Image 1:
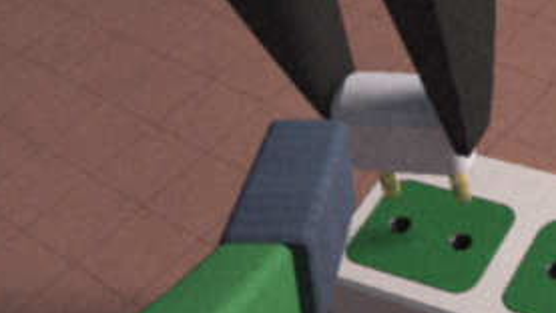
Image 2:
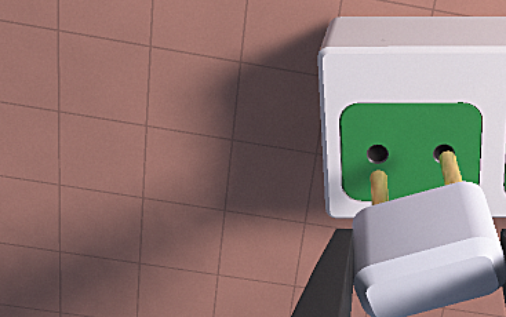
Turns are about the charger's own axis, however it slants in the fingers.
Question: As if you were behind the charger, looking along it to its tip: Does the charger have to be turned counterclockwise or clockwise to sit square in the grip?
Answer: Clockwise

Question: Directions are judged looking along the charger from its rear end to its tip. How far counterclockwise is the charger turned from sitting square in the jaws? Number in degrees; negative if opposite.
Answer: 15.6

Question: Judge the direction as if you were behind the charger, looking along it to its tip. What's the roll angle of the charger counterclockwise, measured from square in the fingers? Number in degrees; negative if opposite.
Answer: 15.6

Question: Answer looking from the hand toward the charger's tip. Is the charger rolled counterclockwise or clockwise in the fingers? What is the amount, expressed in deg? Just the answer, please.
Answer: 15.6° counterclockwise
